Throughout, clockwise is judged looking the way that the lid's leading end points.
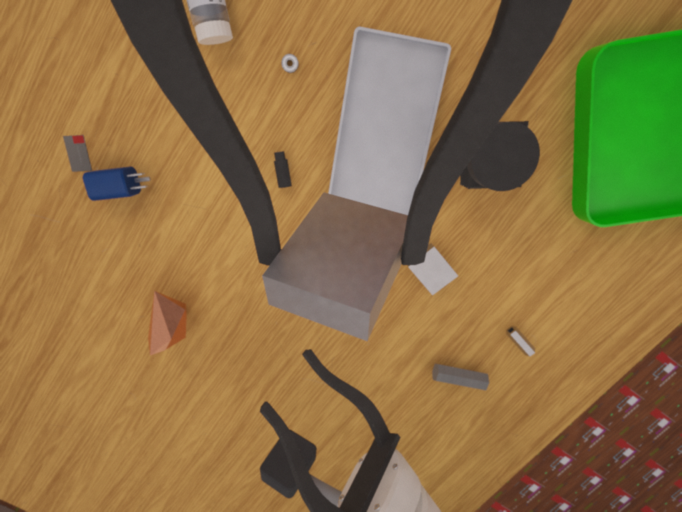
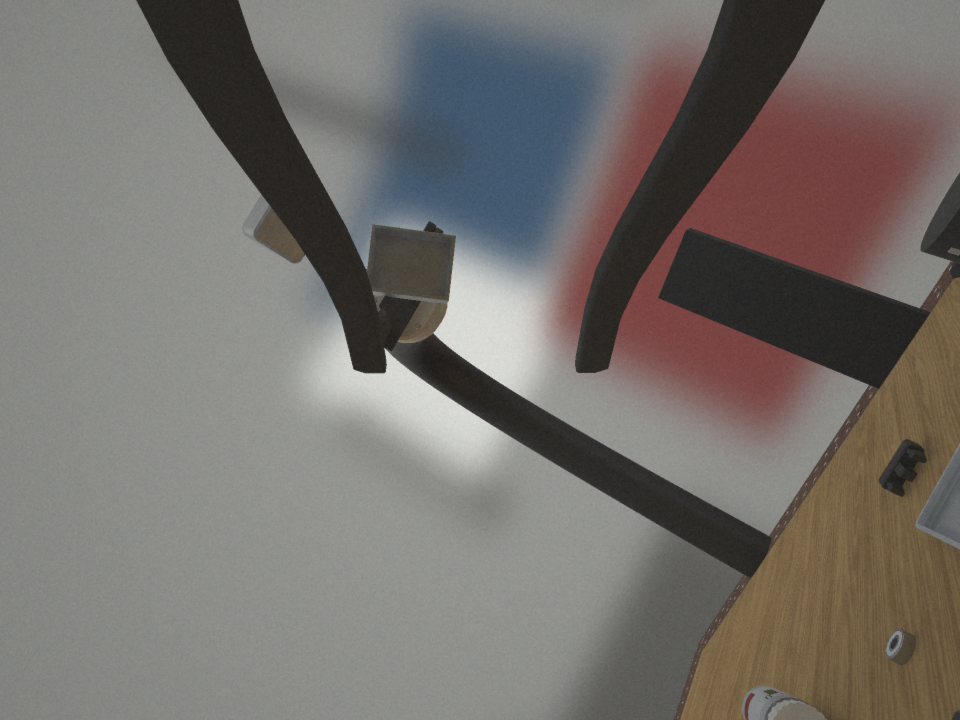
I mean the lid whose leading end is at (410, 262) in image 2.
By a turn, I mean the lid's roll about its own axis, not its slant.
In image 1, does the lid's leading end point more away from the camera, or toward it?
away
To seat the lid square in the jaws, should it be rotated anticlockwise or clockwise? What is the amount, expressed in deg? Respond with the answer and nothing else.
24° anticlockwise
